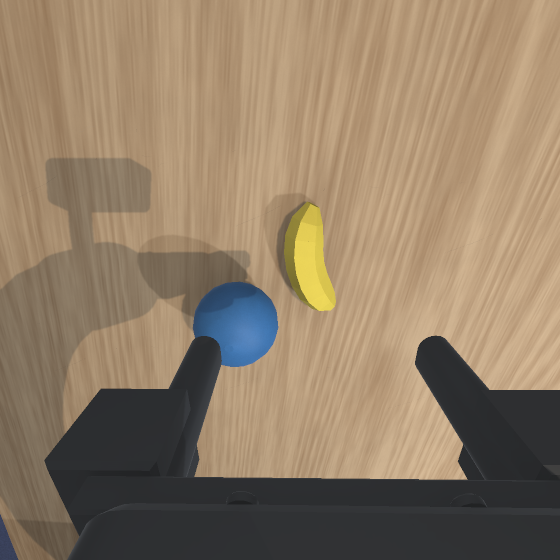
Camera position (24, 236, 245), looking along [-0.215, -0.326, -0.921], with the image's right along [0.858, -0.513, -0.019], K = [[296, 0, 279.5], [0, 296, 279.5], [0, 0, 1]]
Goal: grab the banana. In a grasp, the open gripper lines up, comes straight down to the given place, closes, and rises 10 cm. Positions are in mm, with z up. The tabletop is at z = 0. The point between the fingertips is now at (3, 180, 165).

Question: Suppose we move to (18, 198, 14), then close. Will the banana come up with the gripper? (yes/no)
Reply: no
